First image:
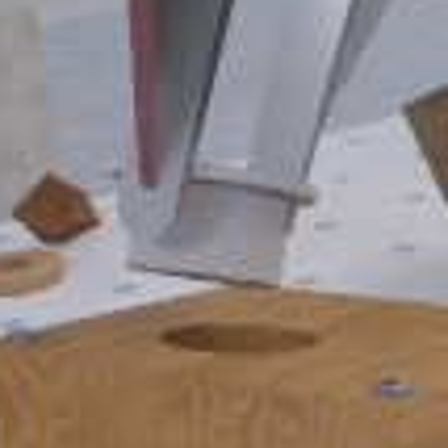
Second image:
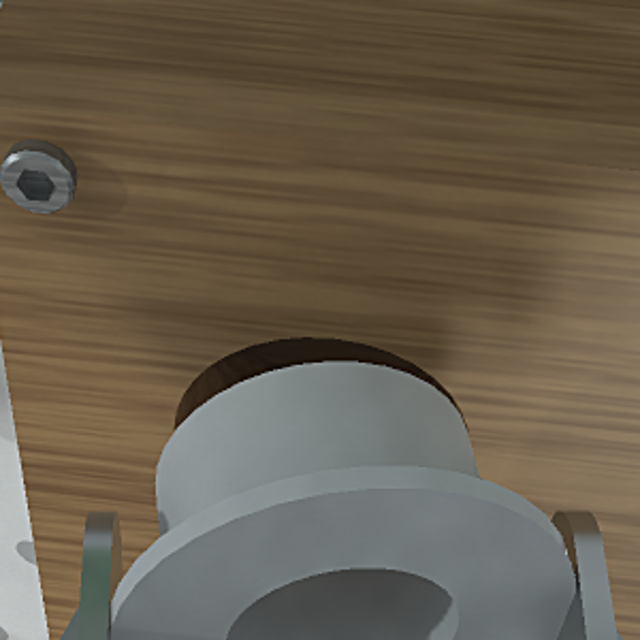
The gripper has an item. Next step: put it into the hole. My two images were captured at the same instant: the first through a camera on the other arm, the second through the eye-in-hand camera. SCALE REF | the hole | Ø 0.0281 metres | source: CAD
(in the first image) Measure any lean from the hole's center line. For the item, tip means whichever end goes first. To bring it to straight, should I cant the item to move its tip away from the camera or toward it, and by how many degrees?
Tip away from the camera, 11°
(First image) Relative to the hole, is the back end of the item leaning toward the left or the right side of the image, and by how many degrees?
Toward the right side, 6 degrees
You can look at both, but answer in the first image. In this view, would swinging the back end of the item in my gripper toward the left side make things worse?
No
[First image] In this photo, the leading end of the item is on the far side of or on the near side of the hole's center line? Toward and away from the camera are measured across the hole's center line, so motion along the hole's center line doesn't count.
far side
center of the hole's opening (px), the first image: x=239, y=338
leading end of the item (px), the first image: x=203, y=277
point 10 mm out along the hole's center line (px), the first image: x=239, y=279
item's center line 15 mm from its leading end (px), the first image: x=212, y=187
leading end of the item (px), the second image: x=312, y=475
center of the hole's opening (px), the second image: x=319, y=445
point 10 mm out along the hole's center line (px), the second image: x=310, y=528
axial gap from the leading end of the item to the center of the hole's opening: 9.7 mm
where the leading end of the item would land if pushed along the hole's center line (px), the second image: x=321, y=393
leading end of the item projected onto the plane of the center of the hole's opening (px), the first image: x=203, y=333
